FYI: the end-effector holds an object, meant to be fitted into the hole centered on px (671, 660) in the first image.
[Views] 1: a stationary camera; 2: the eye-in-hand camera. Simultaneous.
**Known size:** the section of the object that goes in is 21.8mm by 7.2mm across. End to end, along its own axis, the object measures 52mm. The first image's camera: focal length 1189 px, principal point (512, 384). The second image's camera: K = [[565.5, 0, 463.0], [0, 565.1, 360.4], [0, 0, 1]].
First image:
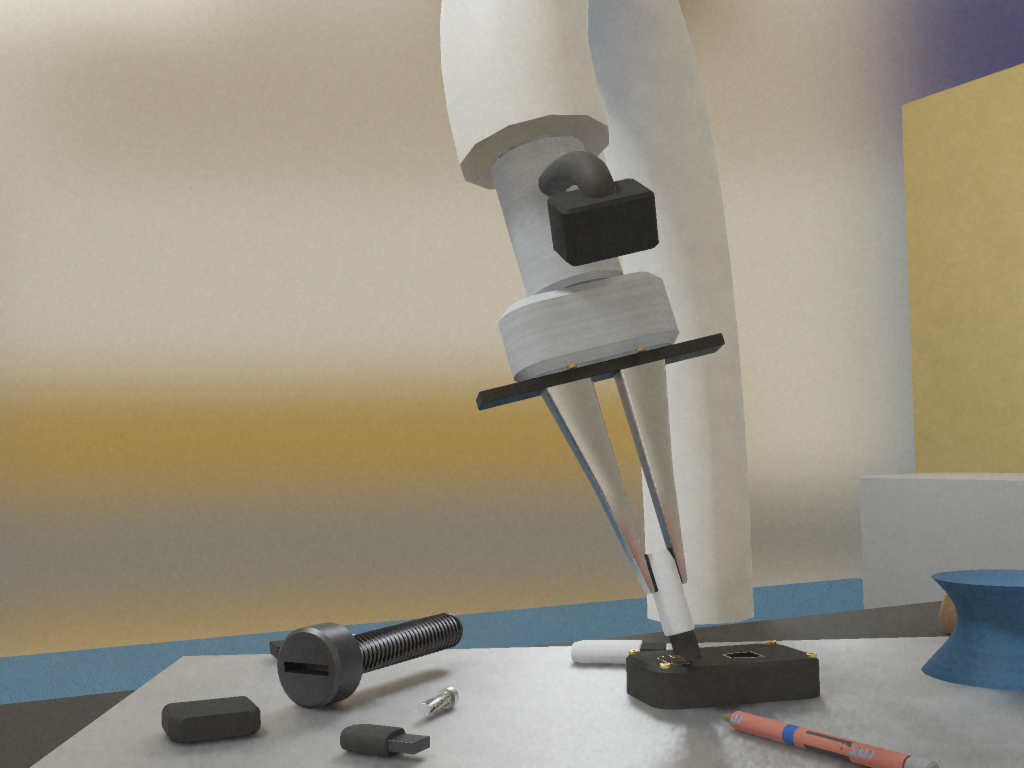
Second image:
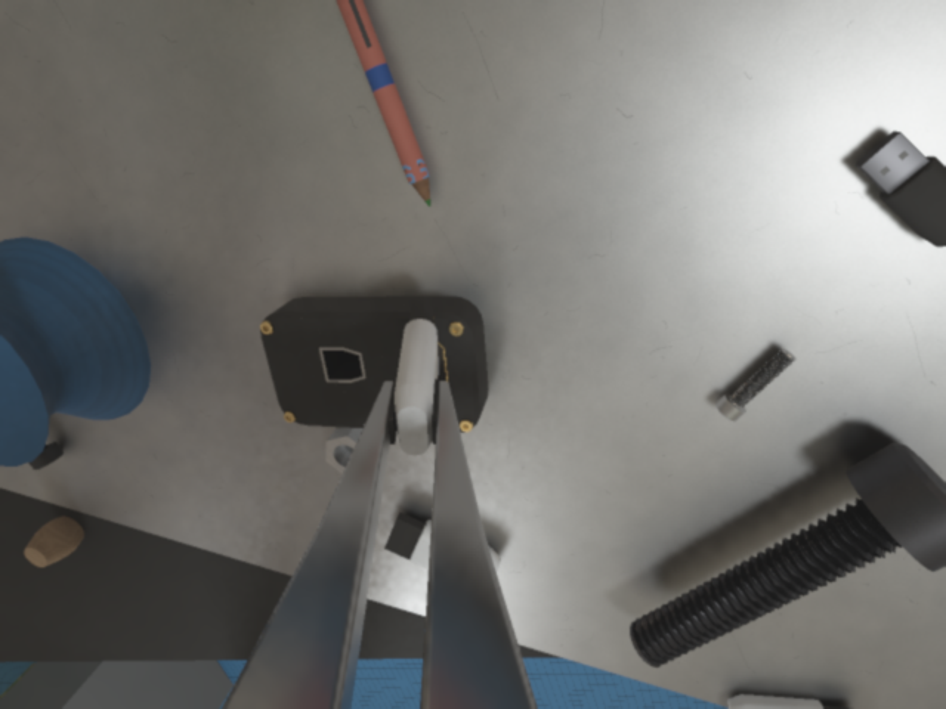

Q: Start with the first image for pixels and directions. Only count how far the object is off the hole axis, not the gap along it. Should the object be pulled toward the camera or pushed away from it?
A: pushed

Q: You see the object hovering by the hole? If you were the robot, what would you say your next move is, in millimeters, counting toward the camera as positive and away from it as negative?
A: -15.1 mm

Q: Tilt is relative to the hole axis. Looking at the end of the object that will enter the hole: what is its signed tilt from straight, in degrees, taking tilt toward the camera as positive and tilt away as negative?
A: 7°

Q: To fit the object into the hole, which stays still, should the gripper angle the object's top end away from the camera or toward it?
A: Angle the top end 7 degrees toward the camera.

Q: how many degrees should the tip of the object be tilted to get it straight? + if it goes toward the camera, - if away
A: -7°

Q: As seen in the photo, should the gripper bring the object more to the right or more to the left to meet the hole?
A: It should bring it more to the left.

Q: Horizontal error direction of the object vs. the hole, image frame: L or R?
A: R

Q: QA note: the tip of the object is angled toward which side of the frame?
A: Right

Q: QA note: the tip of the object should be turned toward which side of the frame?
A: Left
